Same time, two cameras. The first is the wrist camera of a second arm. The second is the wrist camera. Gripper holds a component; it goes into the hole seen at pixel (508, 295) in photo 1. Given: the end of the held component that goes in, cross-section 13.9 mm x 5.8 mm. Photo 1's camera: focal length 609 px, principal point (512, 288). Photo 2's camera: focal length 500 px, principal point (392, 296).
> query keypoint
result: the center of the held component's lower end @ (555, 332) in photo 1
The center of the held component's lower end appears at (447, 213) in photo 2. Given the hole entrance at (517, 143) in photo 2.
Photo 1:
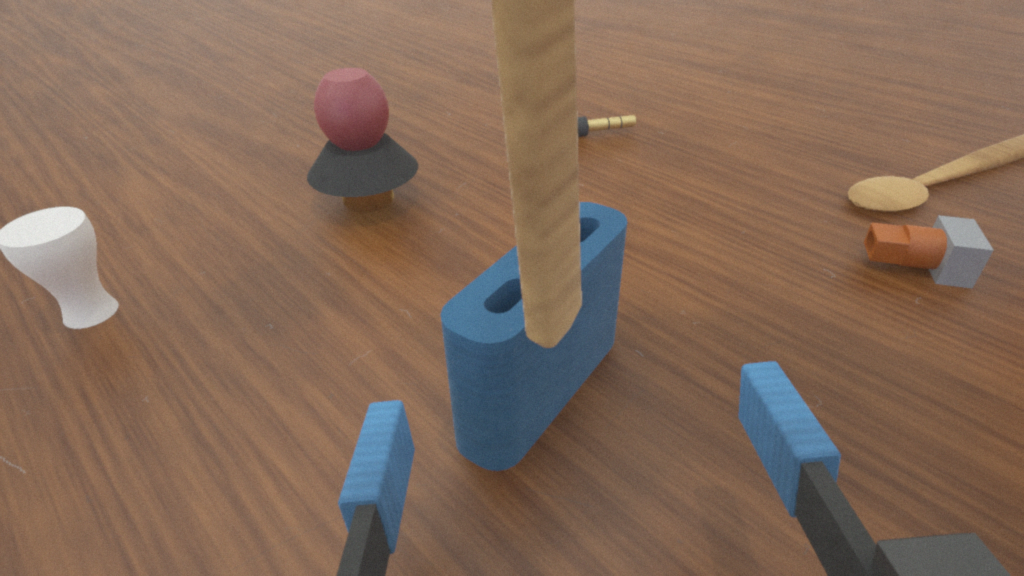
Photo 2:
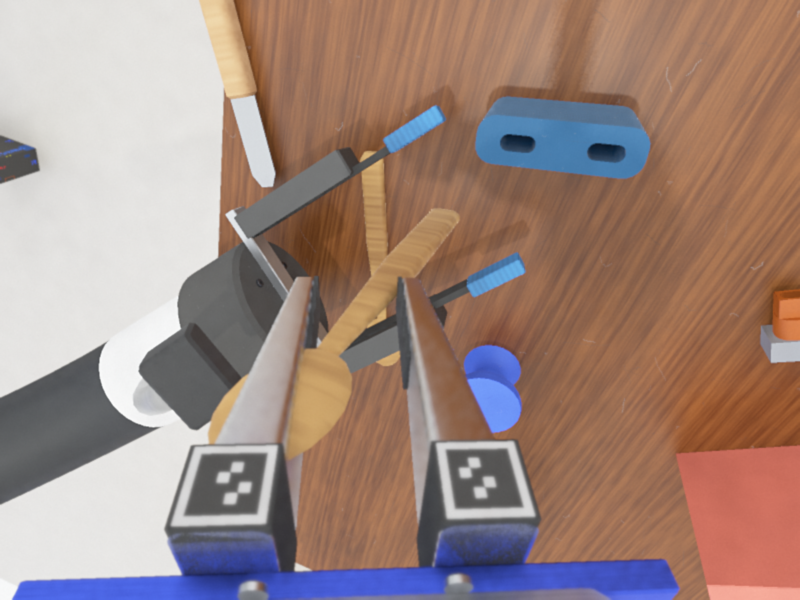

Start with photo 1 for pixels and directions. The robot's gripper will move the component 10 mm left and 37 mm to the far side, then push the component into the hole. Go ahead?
Not yet. Tilt the component's rear end 4.0° right and 3.1° to the far side, pivoting on its leading end. Then make that move, and guide it straight in.
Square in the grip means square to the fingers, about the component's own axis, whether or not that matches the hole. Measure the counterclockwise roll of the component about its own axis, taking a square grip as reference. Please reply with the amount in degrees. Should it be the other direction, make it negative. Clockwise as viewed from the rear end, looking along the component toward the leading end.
-0.1
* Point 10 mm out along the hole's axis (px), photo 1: (507, 263)
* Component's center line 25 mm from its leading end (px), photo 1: (548, 221)
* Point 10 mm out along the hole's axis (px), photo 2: (515, 149)
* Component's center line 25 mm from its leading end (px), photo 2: (430, 232)
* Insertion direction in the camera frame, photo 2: [0.29, -0.50, 0.82]
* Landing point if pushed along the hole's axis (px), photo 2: (455, 198)
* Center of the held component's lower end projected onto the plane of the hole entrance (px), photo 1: (553, 406)
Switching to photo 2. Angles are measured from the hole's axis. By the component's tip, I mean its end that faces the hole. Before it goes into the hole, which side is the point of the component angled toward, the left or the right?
It's angled toward the right.
